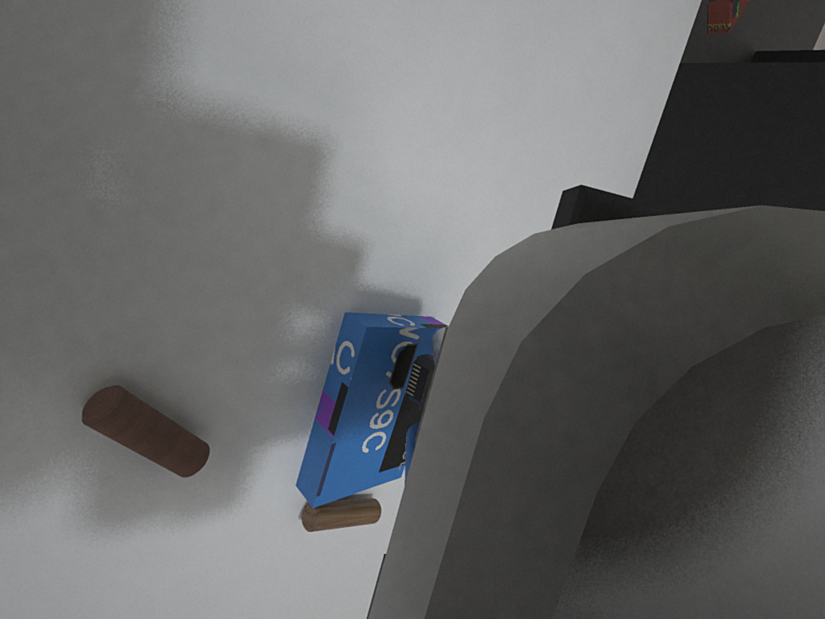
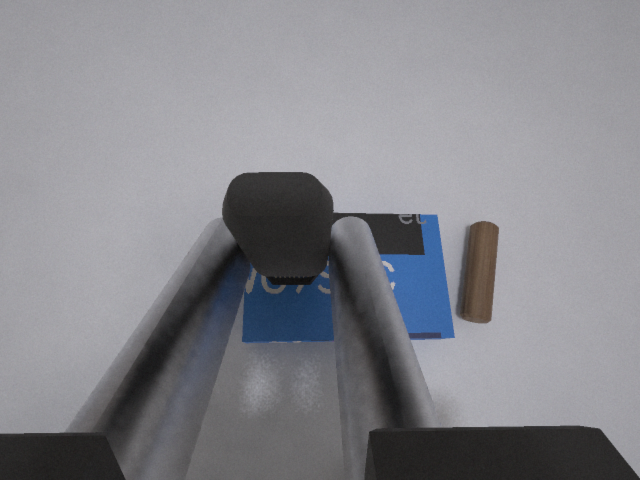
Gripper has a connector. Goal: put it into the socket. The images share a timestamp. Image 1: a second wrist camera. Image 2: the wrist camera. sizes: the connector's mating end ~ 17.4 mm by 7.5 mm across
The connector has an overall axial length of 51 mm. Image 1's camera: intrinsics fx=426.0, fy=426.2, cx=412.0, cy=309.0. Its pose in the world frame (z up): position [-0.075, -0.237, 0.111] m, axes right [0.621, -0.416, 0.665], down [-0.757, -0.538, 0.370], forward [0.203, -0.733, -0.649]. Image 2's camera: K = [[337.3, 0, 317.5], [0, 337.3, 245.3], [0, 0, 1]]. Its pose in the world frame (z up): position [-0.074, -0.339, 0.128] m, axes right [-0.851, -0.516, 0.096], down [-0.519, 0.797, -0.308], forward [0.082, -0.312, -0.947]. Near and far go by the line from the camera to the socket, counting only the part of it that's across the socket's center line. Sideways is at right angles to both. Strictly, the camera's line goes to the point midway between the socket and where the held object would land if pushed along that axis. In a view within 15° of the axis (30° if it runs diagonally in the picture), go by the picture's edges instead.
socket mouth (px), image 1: (402, 366)
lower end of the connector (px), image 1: (416, 376)
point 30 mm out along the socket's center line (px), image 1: (461, 408)
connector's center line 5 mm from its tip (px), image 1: (426, 382)
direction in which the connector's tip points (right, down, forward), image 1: [-0.70, -0.29, 0.65]
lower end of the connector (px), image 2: (292, 266)
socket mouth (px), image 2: (291, 271)
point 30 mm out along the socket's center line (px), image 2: (294, 245)
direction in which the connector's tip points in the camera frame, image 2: [-0.01, 0.32, 0.95]
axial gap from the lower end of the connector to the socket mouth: 7.7 mm
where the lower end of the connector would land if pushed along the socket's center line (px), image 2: (291, 271)
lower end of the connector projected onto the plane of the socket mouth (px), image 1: (402, 366)

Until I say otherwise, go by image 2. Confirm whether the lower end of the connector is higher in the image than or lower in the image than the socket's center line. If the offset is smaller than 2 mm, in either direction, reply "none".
none

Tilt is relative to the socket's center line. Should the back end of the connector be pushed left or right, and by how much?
Right, 5°

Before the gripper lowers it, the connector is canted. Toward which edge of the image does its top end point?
Left
